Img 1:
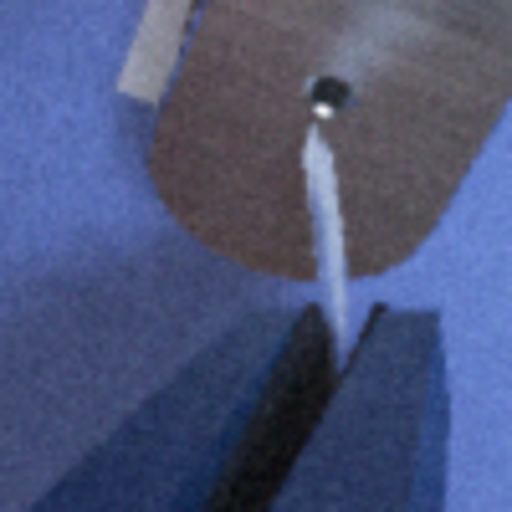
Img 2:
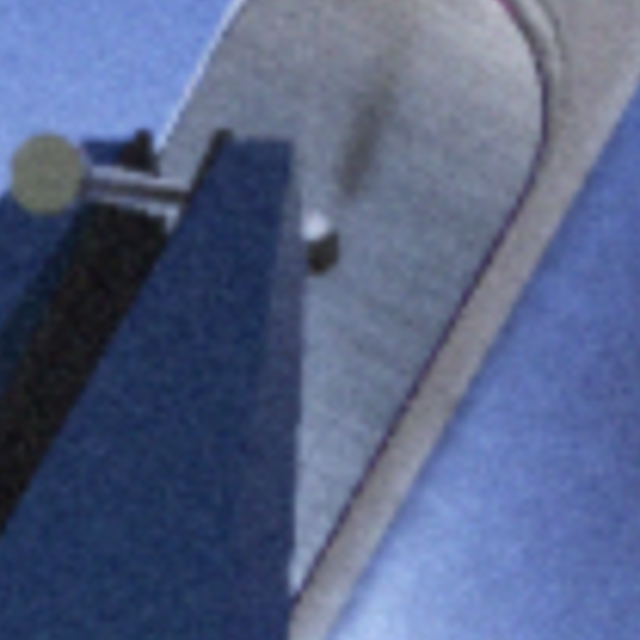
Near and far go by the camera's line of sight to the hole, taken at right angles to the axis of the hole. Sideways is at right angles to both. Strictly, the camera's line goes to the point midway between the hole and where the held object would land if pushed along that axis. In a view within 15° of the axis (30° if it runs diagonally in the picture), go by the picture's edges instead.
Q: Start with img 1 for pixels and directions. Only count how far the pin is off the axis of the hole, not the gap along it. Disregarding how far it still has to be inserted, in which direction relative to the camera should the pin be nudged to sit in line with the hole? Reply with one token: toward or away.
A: toward
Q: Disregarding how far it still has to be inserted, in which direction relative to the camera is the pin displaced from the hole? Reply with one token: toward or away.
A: away
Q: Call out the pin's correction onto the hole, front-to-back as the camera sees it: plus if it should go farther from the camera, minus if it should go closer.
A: -1.9 mm
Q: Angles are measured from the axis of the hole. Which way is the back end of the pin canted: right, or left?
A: It's canted right.
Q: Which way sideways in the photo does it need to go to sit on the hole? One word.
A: right
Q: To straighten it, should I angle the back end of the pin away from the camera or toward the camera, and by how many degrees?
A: Toward the camera, 9 degrees
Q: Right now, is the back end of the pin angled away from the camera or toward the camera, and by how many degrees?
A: Away from the camera, 9 degrees
